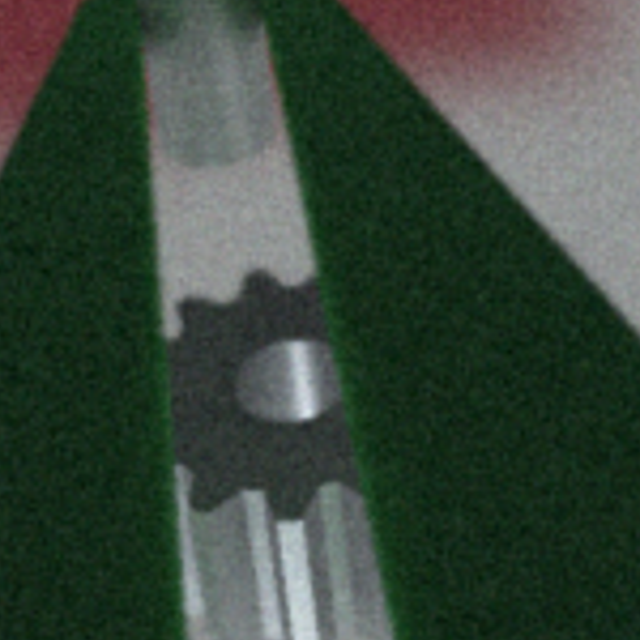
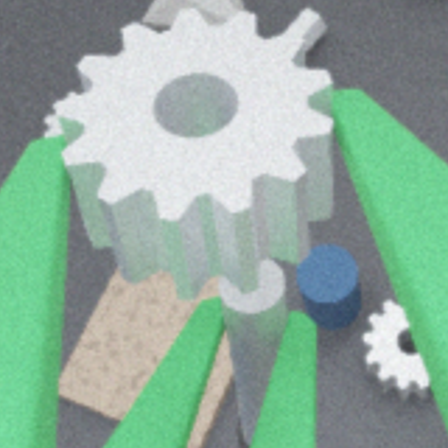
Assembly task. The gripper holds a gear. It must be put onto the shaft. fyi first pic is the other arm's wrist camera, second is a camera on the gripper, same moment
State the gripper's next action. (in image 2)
Shift the gear 4.1 mm right and 0.6 mm away from the camera. Then guide it straight on.
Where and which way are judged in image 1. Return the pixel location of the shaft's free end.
[218, 134]
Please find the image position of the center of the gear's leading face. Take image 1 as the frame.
[292, 379]
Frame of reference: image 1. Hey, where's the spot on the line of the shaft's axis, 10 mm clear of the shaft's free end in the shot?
[231, 229]
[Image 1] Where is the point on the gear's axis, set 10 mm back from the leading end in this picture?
[302, 461]
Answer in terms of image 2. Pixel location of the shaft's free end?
[251, 283]
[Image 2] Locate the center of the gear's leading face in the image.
[209, 190]
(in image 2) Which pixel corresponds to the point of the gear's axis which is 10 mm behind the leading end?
[202, 143]
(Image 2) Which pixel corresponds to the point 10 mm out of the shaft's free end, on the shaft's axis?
[247, 247]
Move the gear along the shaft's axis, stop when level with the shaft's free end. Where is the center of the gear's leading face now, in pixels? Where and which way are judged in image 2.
[225, 291]
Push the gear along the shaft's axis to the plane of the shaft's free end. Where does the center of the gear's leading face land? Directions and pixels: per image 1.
[261, 141]
